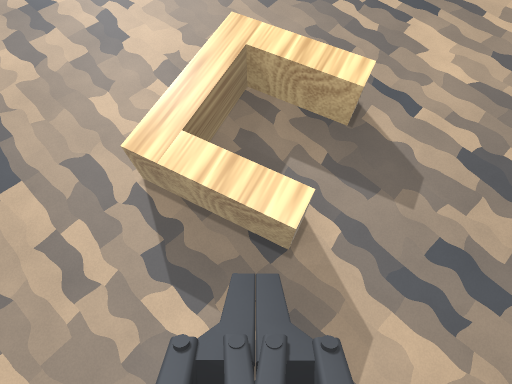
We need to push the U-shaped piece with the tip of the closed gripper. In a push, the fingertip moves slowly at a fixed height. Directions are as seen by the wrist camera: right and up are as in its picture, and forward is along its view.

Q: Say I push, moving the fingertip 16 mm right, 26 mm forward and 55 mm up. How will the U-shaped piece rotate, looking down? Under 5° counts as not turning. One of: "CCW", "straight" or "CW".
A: CCW

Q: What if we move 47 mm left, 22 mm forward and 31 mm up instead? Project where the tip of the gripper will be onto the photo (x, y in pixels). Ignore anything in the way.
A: (154, 212)

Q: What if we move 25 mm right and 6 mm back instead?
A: (323, 300)
